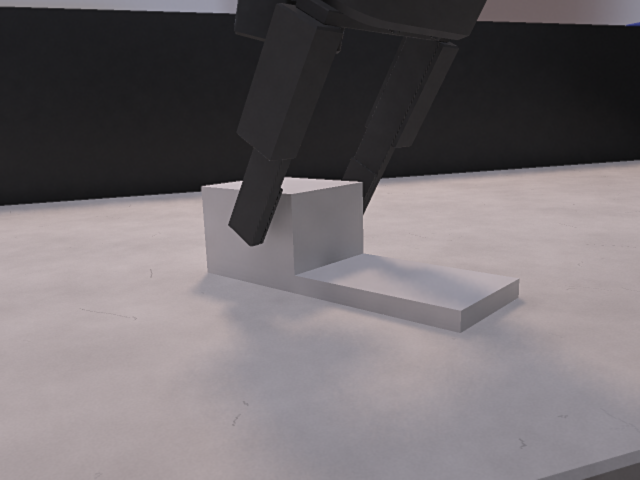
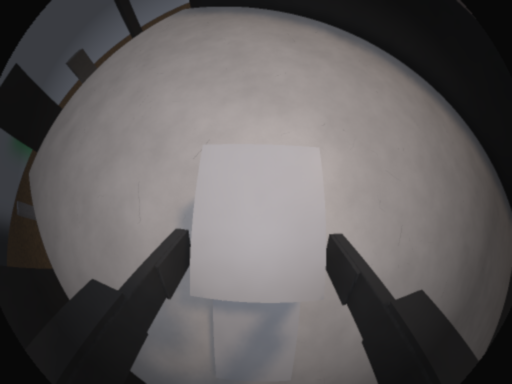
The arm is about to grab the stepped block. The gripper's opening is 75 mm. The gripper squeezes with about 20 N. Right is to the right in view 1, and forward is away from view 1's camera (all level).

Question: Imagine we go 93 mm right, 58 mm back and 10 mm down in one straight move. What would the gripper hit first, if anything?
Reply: Nothing
